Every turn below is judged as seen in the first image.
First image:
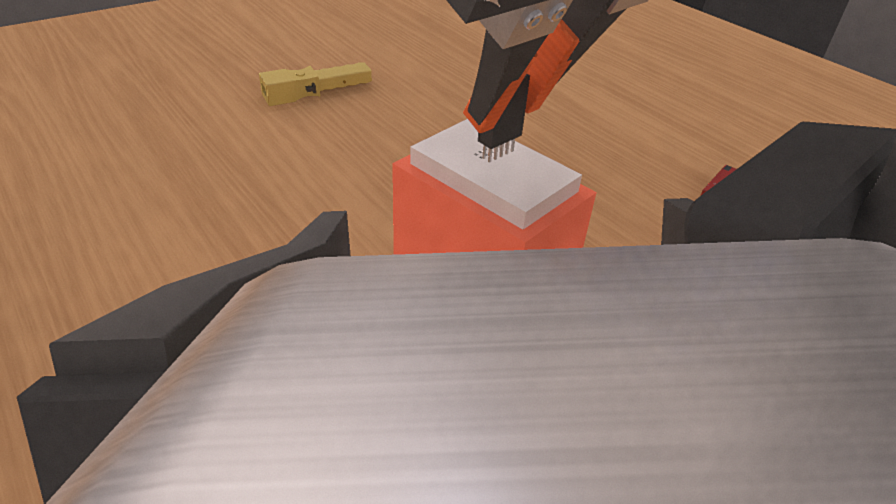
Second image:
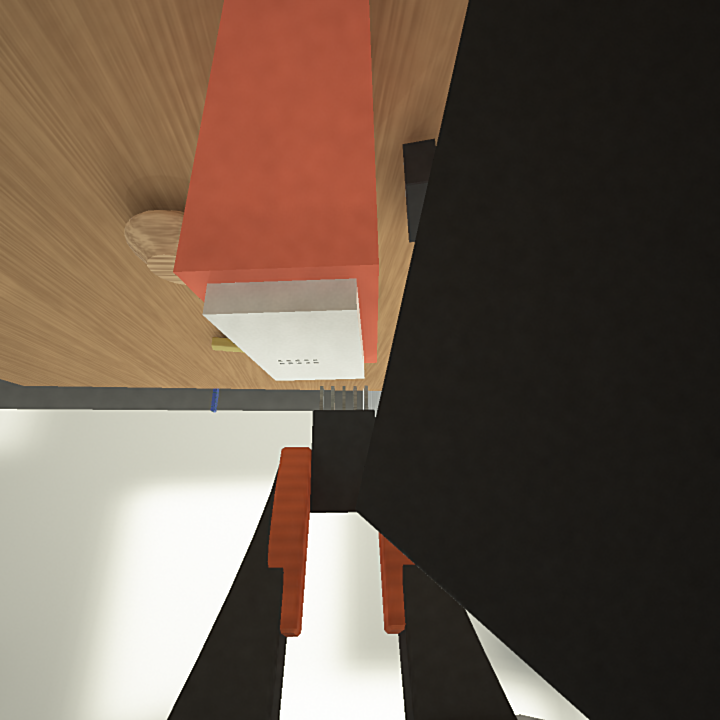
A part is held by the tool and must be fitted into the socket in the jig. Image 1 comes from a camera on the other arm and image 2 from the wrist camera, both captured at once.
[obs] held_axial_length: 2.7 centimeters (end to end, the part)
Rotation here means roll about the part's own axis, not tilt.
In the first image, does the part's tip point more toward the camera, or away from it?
Away
